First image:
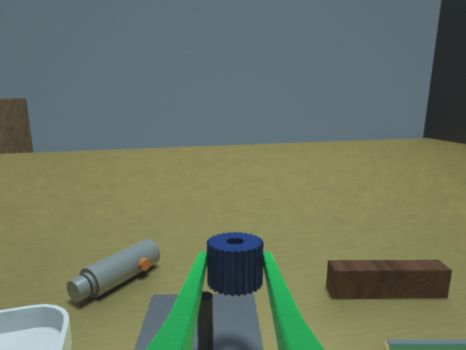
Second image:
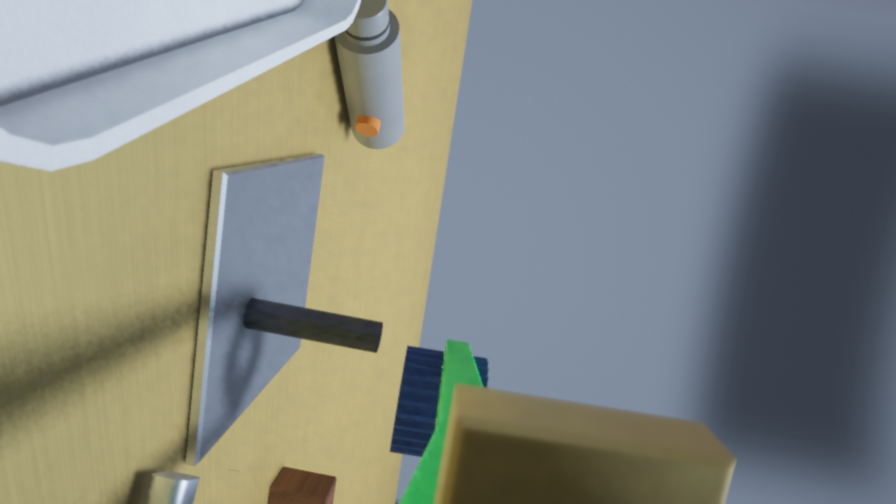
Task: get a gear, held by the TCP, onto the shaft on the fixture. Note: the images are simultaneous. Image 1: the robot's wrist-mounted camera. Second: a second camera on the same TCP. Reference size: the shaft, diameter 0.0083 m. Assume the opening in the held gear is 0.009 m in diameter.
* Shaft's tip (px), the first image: [204, 295]
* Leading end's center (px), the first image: [235, 282]
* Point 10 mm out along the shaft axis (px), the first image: [204, 278]
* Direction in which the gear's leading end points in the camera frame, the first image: [0.00, 0.99, 0.17]
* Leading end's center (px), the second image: [398, 397]
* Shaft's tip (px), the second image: [379, 337]
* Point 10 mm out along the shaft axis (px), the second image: [416, 344]
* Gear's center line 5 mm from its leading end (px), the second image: [417, 400]
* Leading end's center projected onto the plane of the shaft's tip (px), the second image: [370, 392]
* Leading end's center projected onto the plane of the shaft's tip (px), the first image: [235, 295]
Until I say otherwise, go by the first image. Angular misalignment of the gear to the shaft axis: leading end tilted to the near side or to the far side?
Near side
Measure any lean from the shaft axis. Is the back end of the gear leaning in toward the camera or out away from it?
away
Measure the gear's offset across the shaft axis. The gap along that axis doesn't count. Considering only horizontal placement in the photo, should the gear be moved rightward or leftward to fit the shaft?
It should be moved leftward.
